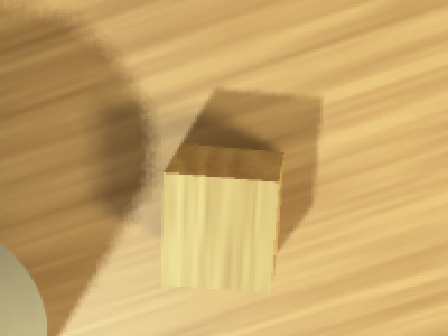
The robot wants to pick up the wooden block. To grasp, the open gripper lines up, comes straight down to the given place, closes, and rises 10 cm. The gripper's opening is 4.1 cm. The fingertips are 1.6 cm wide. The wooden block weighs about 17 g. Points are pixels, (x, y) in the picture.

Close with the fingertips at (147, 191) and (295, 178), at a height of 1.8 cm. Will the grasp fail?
No.
